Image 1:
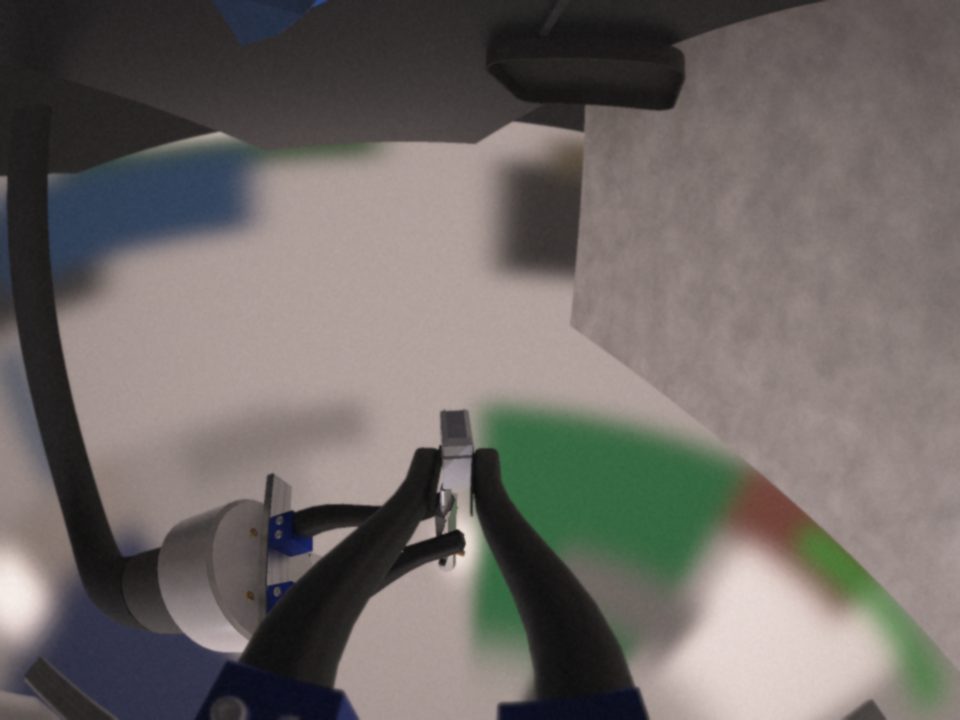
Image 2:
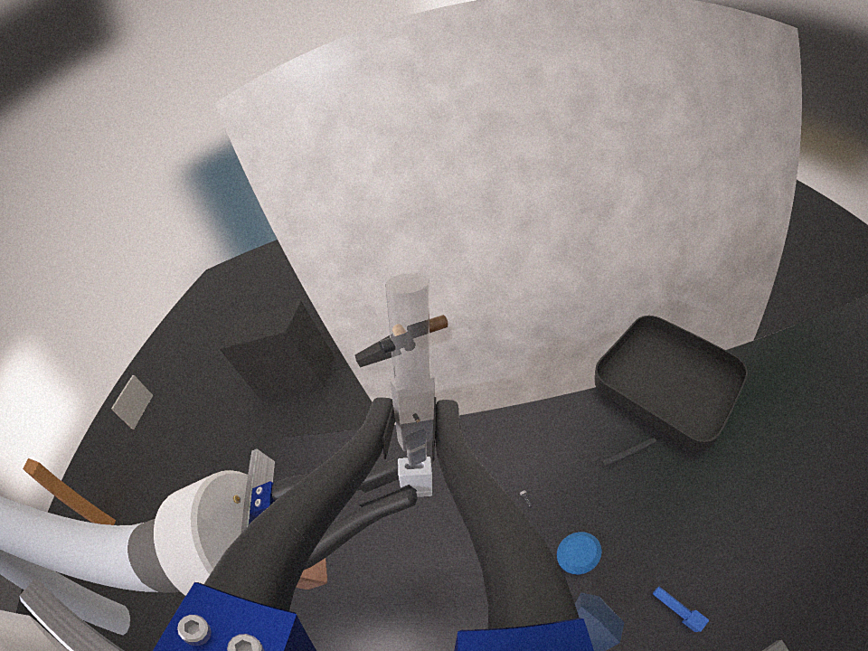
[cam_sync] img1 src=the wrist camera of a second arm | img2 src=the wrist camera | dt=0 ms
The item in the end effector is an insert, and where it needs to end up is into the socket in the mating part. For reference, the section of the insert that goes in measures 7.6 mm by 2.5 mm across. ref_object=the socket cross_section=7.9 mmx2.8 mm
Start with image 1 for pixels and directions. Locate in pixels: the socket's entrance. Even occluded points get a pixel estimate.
[454, 471]
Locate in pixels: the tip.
[445, 482]
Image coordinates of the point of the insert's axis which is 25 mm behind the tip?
[446, 516]
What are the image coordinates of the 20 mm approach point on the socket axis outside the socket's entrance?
[454, 501]
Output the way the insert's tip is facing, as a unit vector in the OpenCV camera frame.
[0.06, -0.78, -0.62]
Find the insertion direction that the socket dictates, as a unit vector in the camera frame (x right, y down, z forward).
[0.06, -0.78, -0.62]
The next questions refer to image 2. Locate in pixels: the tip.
[417, 461]
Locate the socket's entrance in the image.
[414, 465]
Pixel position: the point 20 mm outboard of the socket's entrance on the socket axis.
[412, 439]
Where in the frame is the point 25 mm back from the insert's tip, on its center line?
[415, 423]
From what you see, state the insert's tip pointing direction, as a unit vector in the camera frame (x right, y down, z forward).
[0.00, 0.80, 0.60]
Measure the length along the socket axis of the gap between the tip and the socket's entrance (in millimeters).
8
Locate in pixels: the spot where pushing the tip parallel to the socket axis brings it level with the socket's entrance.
[418, 471]
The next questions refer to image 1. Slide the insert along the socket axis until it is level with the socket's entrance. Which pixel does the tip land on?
[445, 469]
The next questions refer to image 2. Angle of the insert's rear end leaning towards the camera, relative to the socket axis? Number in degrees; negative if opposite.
0
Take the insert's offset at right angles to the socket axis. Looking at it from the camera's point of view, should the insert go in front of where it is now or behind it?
behind
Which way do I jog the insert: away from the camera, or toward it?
away
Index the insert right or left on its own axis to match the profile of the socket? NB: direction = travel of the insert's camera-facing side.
left
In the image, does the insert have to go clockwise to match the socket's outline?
Yes.
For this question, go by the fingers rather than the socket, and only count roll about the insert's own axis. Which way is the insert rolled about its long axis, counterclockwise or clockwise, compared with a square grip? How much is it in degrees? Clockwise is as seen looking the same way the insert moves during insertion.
30° counterclockwise
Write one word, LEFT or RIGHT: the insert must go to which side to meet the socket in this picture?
LEFT
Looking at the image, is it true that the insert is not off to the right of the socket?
No
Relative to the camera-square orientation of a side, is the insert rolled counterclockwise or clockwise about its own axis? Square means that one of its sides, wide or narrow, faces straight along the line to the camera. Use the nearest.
counterclockwise
